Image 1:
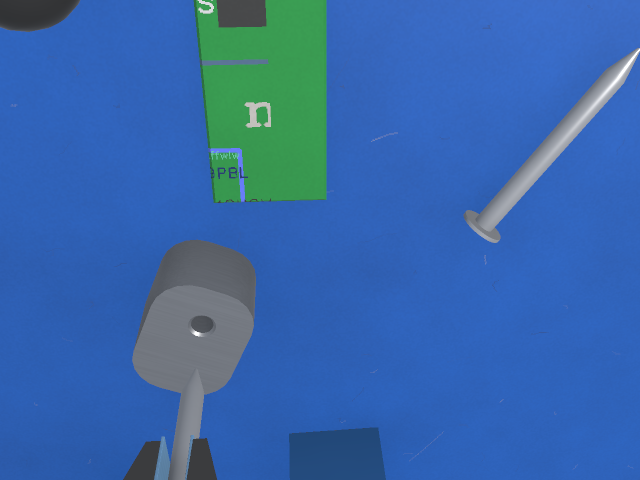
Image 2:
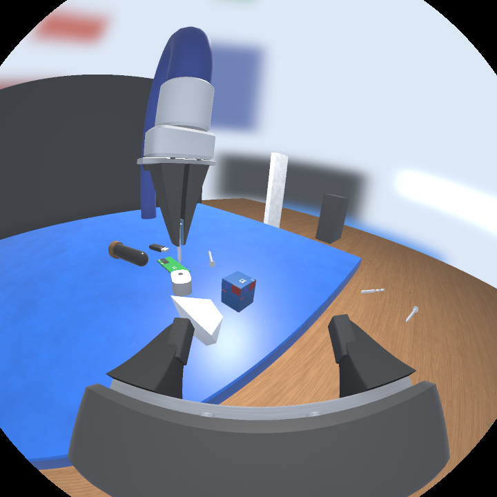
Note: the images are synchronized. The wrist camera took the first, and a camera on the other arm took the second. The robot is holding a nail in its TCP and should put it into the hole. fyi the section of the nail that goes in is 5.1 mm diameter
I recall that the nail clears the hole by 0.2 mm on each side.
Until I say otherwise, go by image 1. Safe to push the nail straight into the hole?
Yes. It's lined up and straight, so guide it straight in.
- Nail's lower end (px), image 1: (196, 369)
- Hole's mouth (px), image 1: (201, 326)
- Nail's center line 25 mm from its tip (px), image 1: (184, 455)
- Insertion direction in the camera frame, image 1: [-0.05, -0.55, 0.84]
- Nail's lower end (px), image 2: (179, 263)
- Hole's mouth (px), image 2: (180, 273)
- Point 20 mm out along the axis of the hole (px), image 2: (179, 260)
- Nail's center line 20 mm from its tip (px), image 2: (179, 249)
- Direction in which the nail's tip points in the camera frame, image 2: [-0.09, 0.92, 0.37]
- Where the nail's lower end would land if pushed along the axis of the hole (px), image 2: (180, 273)
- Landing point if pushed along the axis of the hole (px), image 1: (202, 326)
